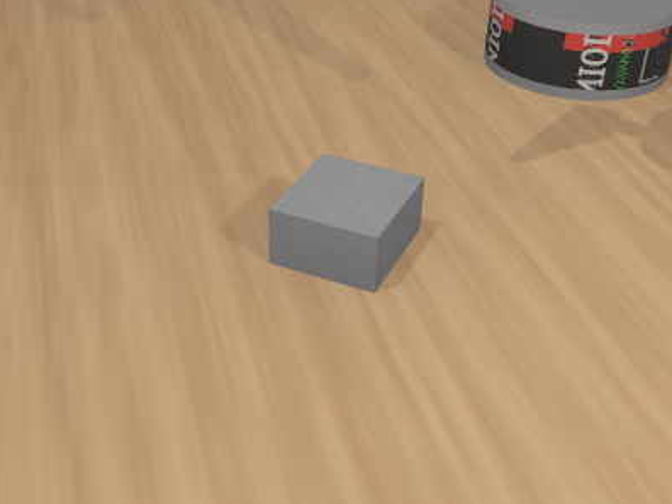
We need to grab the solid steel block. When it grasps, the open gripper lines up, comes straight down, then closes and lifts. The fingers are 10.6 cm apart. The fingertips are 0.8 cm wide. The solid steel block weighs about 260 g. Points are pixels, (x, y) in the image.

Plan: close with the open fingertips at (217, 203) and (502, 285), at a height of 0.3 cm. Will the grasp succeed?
Yes
